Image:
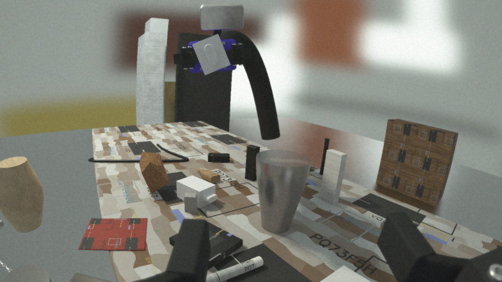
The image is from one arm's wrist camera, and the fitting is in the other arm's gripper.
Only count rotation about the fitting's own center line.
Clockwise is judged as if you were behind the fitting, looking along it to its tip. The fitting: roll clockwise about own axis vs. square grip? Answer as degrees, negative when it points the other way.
19
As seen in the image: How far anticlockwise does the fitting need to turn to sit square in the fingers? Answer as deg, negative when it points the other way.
-19
